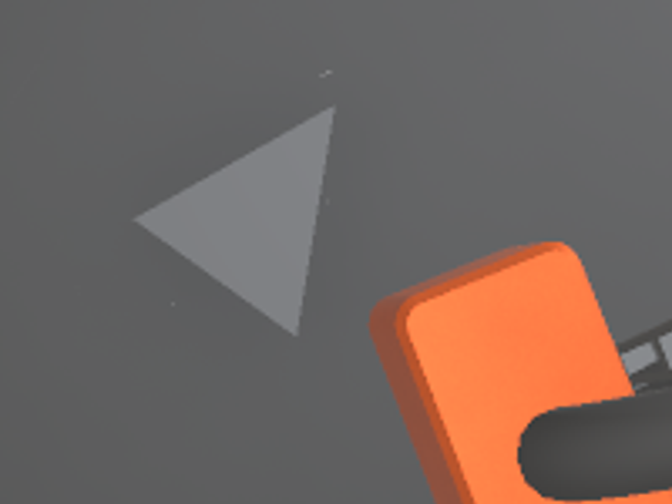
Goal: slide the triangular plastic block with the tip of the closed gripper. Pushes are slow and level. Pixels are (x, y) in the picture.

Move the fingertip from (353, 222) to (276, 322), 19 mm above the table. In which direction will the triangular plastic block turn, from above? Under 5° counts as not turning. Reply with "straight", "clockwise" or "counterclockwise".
clockwise
